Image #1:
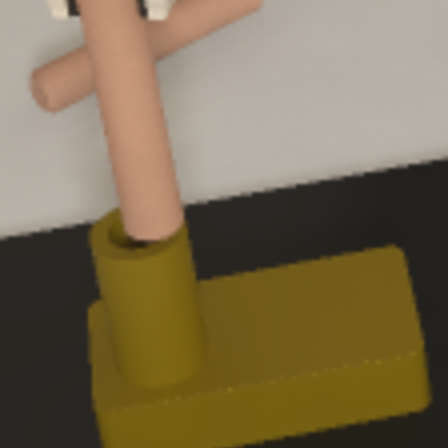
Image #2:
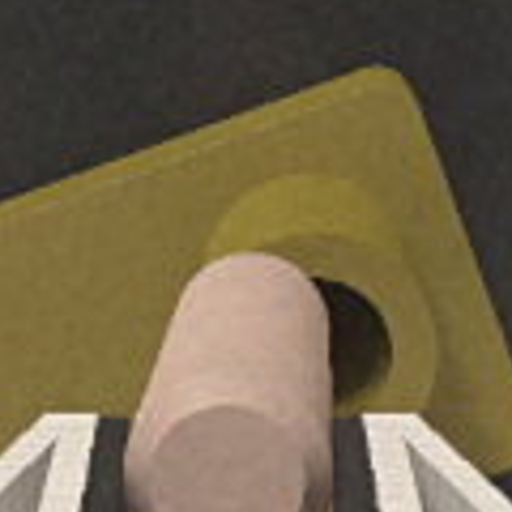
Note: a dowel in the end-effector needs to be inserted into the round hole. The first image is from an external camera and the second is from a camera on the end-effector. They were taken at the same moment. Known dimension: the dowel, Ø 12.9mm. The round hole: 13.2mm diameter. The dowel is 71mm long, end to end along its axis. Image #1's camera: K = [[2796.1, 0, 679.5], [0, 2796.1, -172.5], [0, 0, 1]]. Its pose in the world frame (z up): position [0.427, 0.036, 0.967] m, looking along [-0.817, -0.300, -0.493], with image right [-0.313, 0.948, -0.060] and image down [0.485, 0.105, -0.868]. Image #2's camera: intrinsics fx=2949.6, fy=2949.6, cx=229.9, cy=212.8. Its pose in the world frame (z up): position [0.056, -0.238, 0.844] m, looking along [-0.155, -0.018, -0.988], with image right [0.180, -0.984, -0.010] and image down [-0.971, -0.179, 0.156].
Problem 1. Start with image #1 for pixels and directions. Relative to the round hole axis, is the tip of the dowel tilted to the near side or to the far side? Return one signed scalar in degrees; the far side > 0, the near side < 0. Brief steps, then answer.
If it were straight, the dowel would be seen about 54° from end-on
It's seen about 50° from end-on
Its back end leans 54 - 50 = 4° to the near side, so its tip points to the far side
Final answer: 4
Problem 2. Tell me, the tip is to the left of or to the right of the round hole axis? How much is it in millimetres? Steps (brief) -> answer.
Tip at x=155, y=226, round hole at x=137, y=230
Gap along the axis ≈ 3.6 mm
Pushed straight in, it lands at x=157, y=239
Its miss has a component of 17.8 px right
Scale that way ≈ 4.68 px/mm
Offset = 17.8 / 4.68 = 3.8 mm
Final answer: 3.8 mm right
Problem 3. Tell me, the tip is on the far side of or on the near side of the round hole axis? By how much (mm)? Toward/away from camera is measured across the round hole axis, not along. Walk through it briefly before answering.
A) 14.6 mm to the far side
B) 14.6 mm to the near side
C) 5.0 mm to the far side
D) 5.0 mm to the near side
Tip at x=155, y=226, round hole at x=137, y=230
Gap along the axis ≈ 3.6 mm
Pushed straight in, it lands at x=157, y=239
Its miss has a component of 13.6 px to the near side
Scale that way ≈ 2.72 px/mm
Offset = 13.6 / 2.72 = 5.0 mm
Final answer: D
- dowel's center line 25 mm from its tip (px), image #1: x=137, y=137
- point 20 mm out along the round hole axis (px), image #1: x=123, y=156
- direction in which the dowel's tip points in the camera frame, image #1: [0.05, 0.84, 0.55]
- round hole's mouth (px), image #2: x=315, y=353
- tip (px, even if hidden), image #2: x=251, y=326
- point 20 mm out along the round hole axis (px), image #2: x=320, y=404
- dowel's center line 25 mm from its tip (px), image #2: x=244, y=370
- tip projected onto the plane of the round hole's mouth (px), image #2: x=251, y=318
